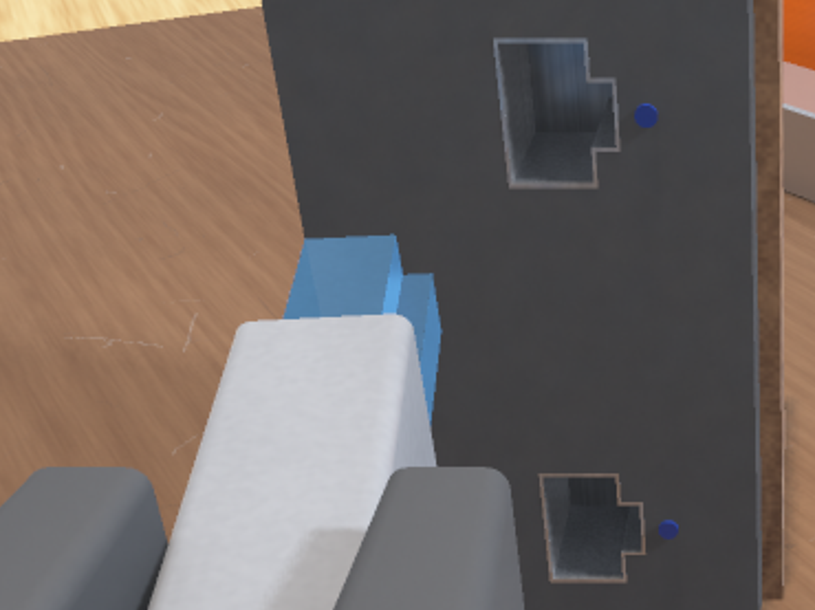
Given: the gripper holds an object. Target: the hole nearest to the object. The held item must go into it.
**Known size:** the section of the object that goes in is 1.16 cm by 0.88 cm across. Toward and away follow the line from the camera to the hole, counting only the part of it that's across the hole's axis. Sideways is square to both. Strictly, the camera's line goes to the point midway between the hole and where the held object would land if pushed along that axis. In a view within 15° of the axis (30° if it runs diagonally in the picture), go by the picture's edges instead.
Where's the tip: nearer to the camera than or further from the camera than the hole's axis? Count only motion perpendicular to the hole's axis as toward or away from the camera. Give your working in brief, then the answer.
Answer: Tip at x=364, y=305, hole at x=547, y=115
Gap along the axis ≈ 24.9 mm
Pushed straight in, it lands at x=428, y=192
Its miss has a component of 126.3 px further from the camera
Scale that way ≈ 10.65 px/mm
Offset = 126.3 / 10.65 = 11.9 mm
Final answer: Further
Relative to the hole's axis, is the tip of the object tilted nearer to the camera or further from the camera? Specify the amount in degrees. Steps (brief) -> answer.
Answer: If it were straight, the object would be seen about 28° from end-on
It's seen about 30° from end-on
Its tail end leans 30 - 28 = 2° further from the camera, so its tip points nearer to the camera
Final answer: 2° nearer
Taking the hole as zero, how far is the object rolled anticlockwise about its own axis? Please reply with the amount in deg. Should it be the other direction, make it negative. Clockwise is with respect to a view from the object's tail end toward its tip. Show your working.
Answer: Across its tip, its midline runs from x=305, y=308 to x=422, y=302
Matched to the hole, that would run from x=305, y=308 to x=422, y=302
So it's rolled about 0°
Final answer: 0
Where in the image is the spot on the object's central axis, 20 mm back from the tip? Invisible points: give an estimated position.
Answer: x=335, y=451
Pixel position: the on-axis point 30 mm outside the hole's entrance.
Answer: x=490, y=242
